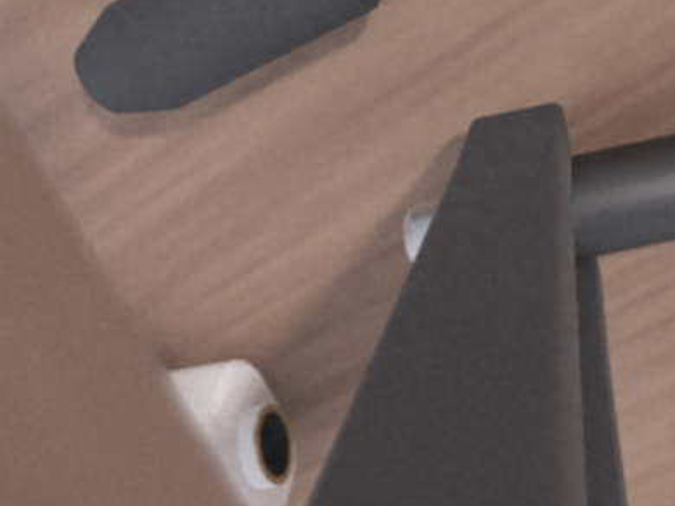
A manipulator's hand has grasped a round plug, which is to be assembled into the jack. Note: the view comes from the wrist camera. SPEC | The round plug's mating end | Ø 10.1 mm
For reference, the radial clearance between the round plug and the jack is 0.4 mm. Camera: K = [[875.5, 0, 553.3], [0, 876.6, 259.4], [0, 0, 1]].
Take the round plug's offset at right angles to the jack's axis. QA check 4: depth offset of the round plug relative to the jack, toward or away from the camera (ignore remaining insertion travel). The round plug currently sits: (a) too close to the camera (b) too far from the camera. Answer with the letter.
a

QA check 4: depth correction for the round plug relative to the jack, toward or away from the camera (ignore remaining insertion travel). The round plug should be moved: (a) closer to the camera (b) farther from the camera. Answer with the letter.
b

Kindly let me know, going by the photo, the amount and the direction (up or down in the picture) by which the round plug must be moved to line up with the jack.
Down, 26 mm
